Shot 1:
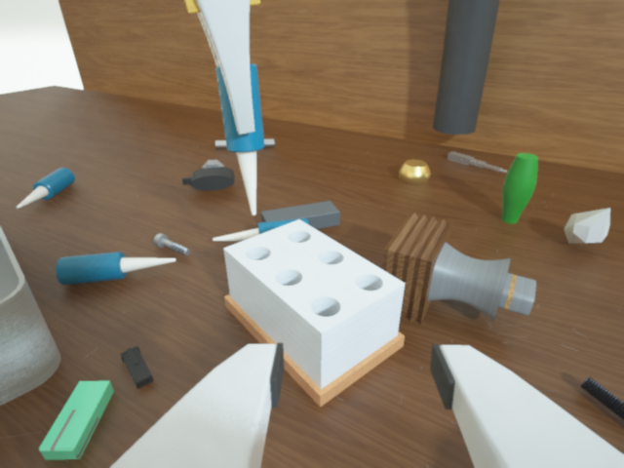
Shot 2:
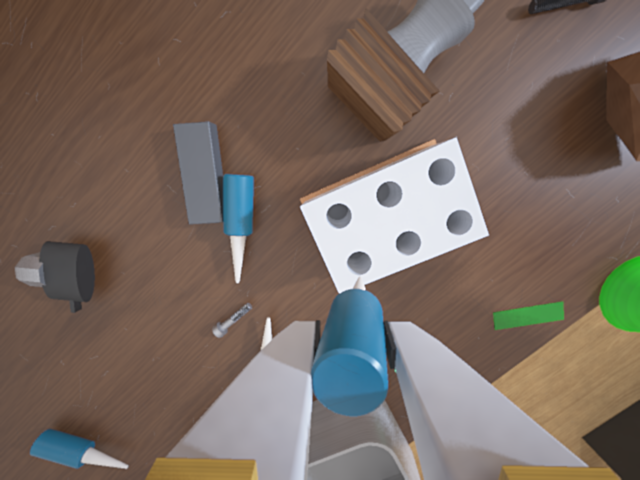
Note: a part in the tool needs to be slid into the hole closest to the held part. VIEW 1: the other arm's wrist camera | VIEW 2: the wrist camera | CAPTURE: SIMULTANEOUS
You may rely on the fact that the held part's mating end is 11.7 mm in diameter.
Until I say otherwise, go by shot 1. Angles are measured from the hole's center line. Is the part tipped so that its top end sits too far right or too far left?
left

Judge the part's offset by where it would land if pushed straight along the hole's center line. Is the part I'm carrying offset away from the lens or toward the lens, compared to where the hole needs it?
It's offset away from the lens.

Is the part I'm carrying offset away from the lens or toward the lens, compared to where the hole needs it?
It's offset away from the lens.

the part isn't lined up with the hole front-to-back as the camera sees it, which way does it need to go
forward, toward the camera

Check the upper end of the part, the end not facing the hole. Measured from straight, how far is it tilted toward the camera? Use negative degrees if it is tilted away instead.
-8°

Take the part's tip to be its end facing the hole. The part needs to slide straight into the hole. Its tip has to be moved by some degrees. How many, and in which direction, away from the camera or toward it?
8 degrees, away from the camera.

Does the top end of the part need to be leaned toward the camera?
Yes
